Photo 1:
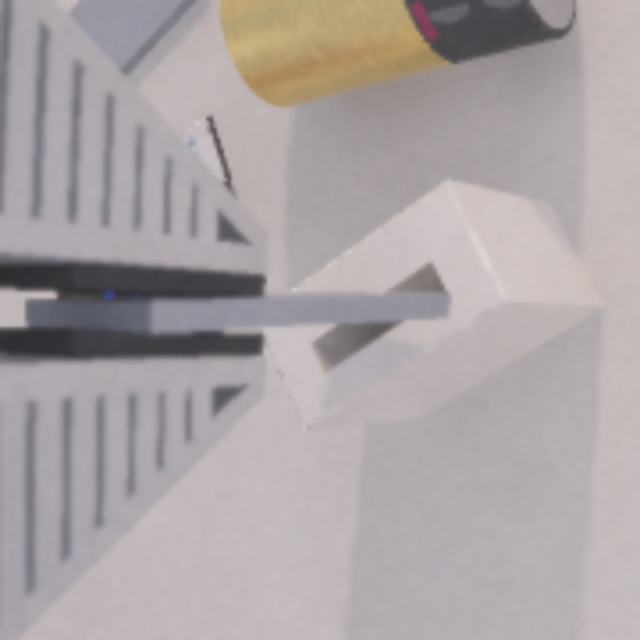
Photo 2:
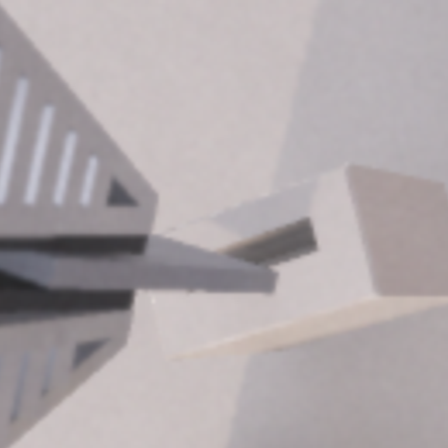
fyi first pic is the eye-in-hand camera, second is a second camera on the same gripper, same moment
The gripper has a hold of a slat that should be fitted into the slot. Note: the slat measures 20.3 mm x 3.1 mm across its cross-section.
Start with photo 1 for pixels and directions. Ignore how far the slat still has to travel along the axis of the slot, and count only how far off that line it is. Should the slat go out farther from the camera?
Yes

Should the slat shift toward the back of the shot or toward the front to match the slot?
Toward the back

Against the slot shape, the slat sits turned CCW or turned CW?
CW

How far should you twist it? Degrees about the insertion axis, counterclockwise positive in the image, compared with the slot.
+31

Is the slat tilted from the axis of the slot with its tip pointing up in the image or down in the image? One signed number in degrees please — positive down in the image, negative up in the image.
-2

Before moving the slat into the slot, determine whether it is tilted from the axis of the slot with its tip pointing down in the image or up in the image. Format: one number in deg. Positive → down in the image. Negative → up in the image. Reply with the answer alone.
-2

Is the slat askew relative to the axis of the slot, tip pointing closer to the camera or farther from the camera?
Closer

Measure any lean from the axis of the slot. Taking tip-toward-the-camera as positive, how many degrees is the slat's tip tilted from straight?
5 degrees
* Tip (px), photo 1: (386, 304)
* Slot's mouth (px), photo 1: (376, 318)
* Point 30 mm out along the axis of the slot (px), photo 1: (236, 316)
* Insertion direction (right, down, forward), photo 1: [0.61, -0.03, 0.79]
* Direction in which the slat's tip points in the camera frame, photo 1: [0.68, -0.07, 0.73]
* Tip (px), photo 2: (214, 263)
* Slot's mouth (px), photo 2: (247, 256)
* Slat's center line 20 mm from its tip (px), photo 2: (136, 257)
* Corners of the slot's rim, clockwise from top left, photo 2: (181, 261), (310, 216), (318, 251), (188, 294)
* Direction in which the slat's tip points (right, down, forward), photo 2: [0.53, -0.01, 0.84]
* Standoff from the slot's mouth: 2.8 mm
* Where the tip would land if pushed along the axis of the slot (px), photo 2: (225, 263)
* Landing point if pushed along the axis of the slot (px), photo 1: (398, 304)
